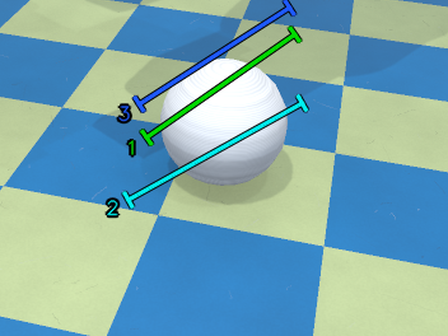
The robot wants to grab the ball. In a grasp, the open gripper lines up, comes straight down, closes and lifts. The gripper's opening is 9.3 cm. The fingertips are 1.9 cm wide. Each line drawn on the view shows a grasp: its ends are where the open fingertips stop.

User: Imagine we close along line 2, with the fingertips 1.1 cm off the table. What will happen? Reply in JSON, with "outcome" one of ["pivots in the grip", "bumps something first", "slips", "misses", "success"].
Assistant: {"outcome": "success"}
